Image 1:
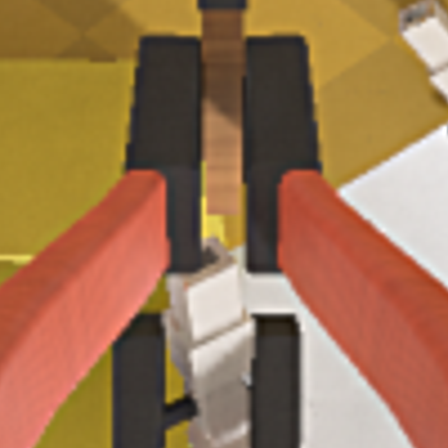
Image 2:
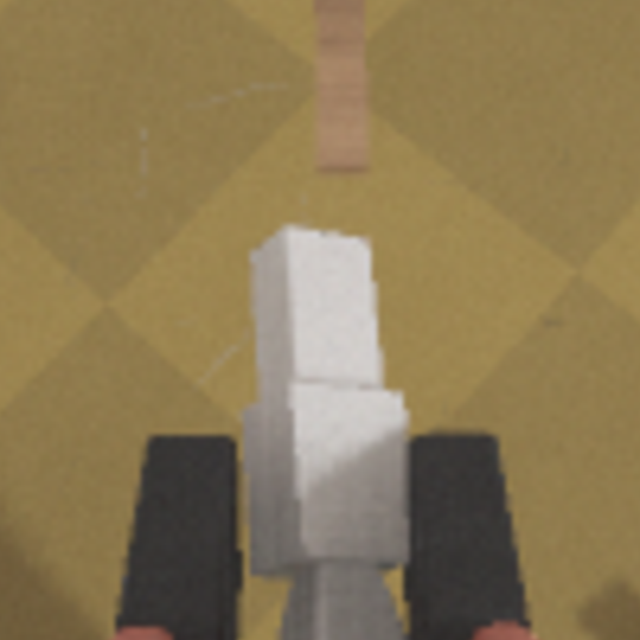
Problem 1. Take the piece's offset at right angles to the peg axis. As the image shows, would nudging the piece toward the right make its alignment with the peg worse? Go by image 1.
No
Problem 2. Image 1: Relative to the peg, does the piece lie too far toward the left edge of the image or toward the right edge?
It lies too far toward the left edge.
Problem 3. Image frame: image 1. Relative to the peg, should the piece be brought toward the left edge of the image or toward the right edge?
It should be brought toward the right edge.
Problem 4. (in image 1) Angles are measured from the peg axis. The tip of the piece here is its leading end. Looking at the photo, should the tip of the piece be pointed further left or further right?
It should be pointed further right.
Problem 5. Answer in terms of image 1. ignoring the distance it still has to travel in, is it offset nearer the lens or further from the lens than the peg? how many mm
nearer the lens, 5.2 mm
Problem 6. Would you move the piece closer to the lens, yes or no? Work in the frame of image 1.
No
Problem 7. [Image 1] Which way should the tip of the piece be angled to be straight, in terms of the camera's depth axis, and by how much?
Toward the camera, 8°
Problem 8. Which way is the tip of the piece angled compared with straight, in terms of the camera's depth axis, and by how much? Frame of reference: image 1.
Away from the camera, 8°
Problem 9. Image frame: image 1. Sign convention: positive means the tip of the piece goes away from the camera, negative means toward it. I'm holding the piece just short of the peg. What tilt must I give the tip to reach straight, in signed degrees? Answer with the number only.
-8
